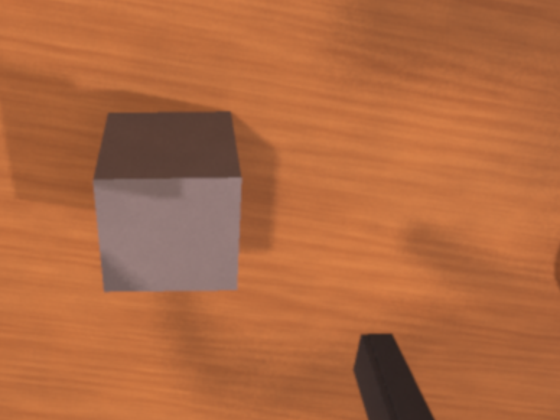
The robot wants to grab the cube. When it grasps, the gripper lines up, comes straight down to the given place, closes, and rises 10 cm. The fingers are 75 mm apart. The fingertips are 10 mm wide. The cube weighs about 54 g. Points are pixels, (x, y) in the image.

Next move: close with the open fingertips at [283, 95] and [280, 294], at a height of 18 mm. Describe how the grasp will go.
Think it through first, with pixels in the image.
Way in: clear.
Between the pads: nothing. They close 9 mm to the side of it.
Answer: The fingers miss it, and close on air.
